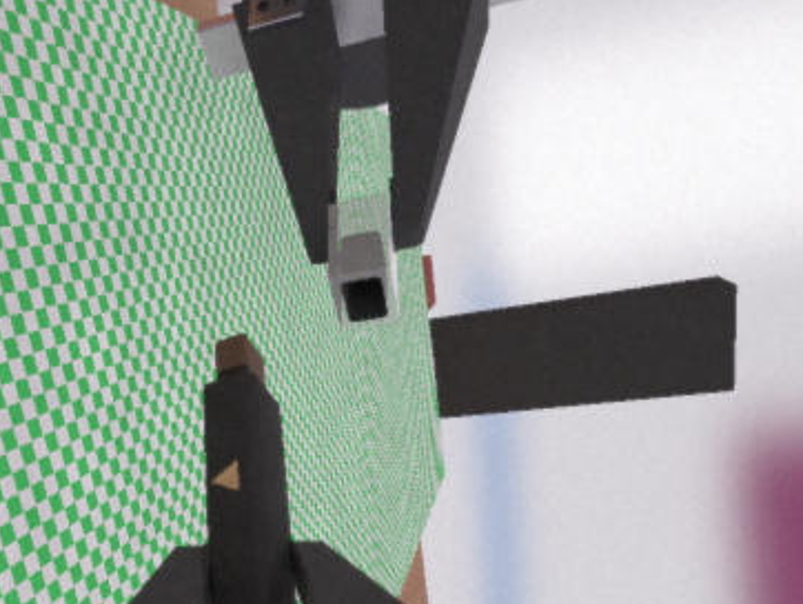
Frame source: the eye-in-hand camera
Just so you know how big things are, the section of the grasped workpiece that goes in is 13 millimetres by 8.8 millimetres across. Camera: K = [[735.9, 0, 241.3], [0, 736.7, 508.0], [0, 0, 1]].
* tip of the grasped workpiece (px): [239, 350]
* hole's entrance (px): [364, 300]
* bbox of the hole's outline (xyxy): [339, 275, 388, 323]
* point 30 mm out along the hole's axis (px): [366, 403]
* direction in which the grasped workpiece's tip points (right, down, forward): [-0.05, -0.90, 0.44]
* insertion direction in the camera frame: [0.07, -0.88, 0.47]
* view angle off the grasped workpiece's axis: 52.1°
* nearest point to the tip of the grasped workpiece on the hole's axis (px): [364, 308]
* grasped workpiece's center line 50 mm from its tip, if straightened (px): [224, 523]
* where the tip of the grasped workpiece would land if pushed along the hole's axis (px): [240, 343]

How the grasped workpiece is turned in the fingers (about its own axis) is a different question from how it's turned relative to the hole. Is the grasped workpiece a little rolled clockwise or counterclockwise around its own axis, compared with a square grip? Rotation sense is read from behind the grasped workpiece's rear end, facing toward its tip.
counterclockwise

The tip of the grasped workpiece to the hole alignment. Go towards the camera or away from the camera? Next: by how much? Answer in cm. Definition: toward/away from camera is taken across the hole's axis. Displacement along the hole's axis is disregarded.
towards, 1.63 cm

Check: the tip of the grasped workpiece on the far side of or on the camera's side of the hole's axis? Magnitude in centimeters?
far side, 1.63 cm

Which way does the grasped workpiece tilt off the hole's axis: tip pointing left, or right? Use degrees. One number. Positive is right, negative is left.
-6.5

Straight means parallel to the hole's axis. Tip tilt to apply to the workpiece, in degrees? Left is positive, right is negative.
-6.5°

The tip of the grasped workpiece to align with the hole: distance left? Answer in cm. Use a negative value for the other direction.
-3.03

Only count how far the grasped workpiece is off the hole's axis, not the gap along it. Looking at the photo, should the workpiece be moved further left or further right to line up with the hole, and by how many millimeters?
Further right, 30.3 mm

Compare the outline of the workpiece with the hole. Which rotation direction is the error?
Counterclockwise

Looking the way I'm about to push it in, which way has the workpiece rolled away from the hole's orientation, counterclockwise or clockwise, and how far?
Counterclockwise, 8.2°.

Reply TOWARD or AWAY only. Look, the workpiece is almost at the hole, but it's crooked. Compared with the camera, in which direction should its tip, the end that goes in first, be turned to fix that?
AWAY
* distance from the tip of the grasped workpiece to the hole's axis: 3.44 cm
